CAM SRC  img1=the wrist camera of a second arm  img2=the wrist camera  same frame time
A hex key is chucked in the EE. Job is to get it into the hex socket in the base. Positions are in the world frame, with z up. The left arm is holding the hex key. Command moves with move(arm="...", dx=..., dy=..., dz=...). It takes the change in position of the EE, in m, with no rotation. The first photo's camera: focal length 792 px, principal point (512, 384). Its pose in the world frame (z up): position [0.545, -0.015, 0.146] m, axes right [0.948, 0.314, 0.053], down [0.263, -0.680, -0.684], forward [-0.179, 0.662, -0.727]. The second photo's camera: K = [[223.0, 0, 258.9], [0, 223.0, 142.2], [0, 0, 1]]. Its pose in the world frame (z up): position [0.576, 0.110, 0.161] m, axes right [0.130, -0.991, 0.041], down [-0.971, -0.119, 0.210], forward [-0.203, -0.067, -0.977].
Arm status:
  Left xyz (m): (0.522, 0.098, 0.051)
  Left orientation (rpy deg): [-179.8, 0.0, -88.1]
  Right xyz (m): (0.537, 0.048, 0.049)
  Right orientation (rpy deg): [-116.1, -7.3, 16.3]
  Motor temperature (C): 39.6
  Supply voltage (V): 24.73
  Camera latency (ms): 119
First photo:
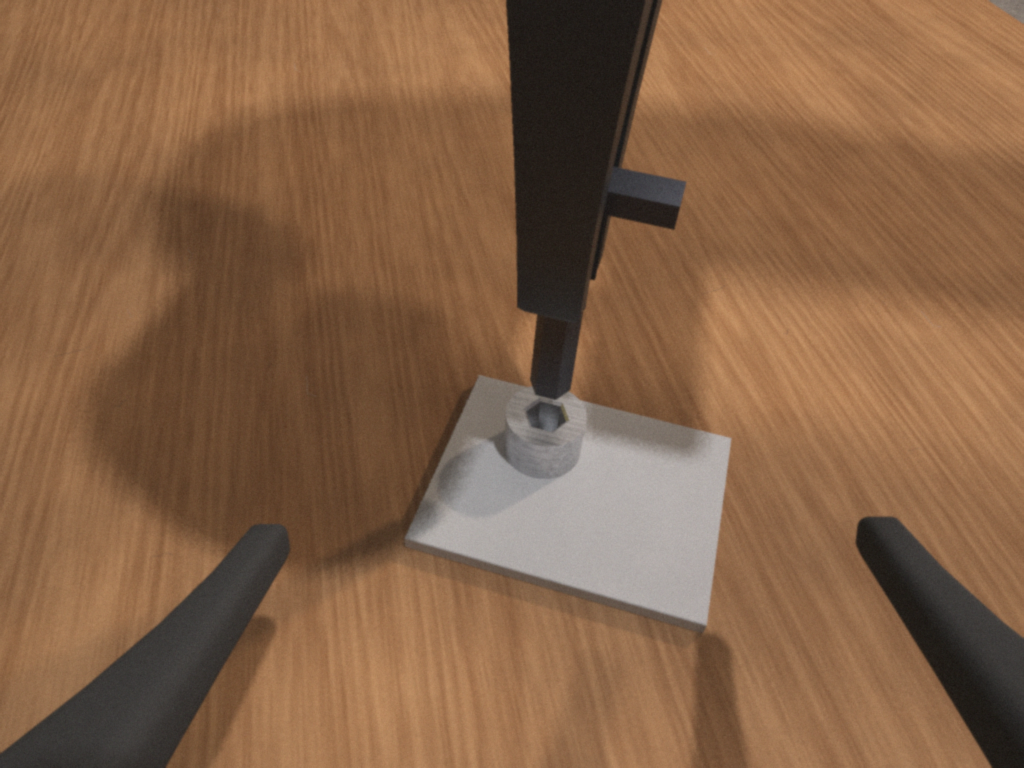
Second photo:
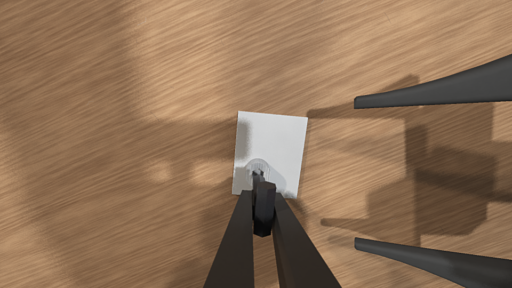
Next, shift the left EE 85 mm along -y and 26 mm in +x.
move(arm="left", dx=0.026, dy=-0.085, dz=0.000)

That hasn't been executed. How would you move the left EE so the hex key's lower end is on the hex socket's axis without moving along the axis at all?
move(arm="left", dx=0.000, dy=0.000, dz=0.000)
